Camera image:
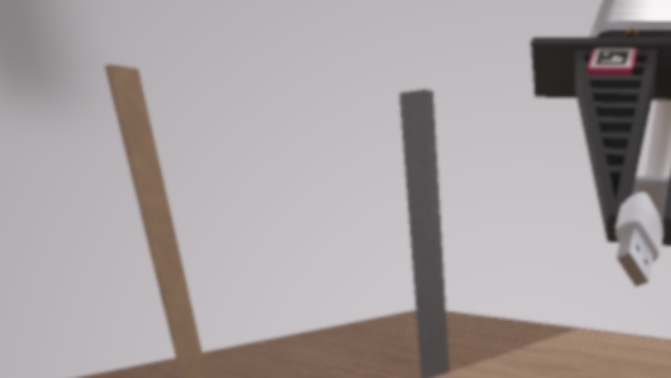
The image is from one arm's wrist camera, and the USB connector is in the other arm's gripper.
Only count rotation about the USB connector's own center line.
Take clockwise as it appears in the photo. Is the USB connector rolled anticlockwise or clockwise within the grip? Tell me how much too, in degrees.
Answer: 32° anticlockwise
